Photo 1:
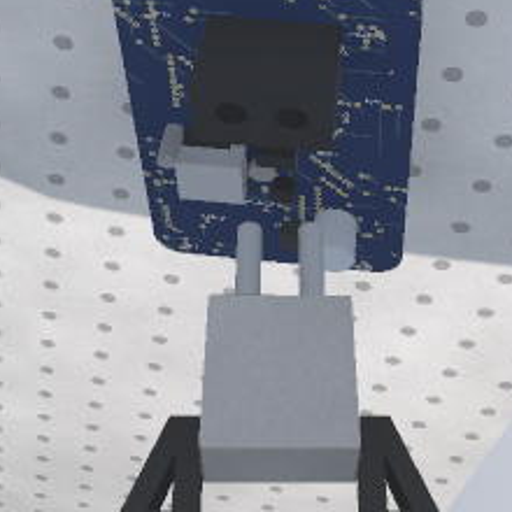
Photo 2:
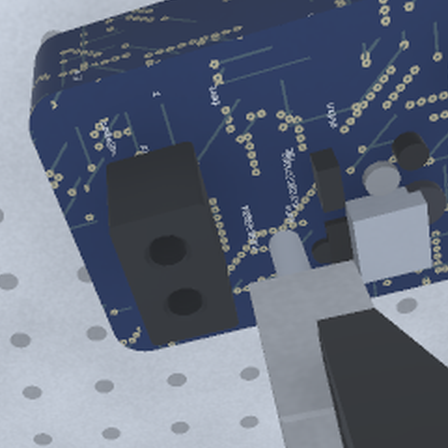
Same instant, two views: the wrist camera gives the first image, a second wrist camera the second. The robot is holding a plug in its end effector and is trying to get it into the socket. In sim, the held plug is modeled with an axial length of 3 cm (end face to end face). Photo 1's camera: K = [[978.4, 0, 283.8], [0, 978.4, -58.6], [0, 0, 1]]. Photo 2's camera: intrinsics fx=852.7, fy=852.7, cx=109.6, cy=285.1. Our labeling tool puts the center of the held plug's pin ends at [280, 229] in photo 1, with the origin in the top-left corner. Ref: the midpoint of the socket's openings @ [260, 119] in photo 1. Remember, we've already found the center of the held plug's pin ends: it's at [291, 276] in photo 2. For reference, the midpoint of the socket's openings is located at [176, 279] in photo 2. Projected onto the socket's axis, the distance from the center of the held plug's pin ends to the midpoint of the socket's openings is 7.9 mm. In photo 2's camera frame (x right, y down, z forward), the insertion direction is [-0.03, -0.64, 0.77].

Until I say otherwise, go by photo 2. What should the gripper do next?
Tilt the plug's tail end 8 degrees away from the viewer, pivoting on its tip. Shift the plug 12 mm to the left and 4 mm away from the viewer. Then slide it straight in.

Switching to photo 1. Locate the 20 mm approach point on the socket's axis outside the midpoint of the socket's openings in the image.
[235, 251]

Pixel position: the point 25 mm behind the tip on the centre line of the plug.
[279, 420]

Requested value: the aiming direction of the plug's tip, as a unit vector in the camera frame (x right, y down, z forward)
[0.00, -0.62, 0.78]

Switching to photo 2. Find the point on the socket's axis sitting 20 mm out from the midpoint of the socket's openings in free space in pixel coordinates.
[195, 411]

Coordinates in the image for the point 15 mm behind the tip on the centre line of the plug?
[320, 366]

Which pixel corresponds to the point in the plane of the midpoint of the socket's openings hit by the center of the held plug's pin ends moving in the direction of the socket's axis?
[277, 230]

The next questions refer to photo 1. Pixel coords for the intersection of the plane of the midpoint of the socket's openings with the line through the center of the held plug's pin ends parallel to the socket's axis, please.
[287, 180]

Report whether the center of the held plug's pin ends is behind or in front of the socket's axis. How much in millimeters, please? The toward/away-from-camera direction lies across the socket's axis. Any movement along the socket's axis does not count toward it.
behind, 12 mm

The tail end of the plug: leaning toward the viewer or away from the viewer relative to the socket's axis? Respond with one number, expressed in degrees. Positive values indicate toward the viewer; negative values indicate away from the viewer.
1

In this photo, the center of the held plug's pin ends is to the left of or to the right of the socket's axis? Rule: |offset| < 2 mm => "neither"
right

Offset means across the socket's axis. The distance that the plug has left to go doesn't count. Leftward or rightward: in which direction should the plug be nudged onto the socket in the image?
Leftward
